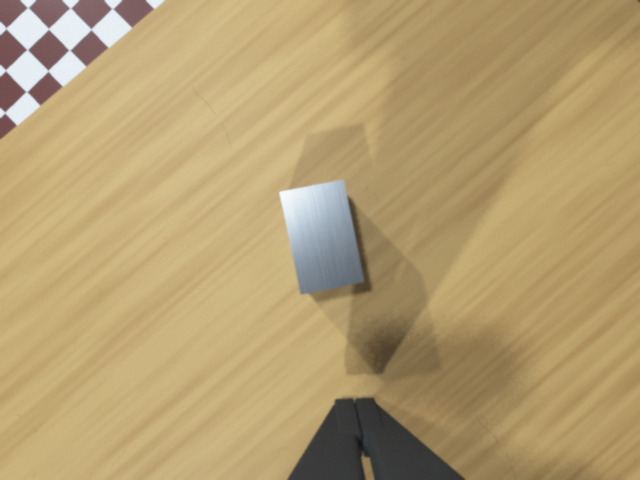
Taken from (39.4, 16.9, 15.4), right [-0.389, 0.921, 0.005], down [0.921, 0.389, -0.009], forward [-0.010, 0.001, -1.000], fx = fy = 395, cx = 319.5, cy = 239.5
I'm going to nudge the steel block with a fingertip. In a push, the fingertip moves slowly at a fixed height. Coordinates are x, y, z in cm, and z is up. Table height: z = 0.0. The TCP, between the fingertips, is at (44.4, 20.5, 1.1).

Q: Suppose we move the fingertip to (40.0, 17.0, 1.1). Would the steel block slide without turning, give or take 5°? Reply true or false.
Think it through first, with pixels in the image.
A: The push goes from (354, 408) to (312, 260).
In the image, it goes mostly up.
The center of mass is at (321, 237).
The push's line passes left of the center of mass.
Pushing up, left of the center of mass, turns it clockwise.
Answer: false

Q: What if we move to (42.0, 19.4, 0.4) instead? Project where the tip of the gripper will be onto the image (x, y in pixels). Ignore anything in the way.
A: (350, 331)

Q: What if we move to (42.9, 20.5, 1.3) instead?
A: (371, 371)
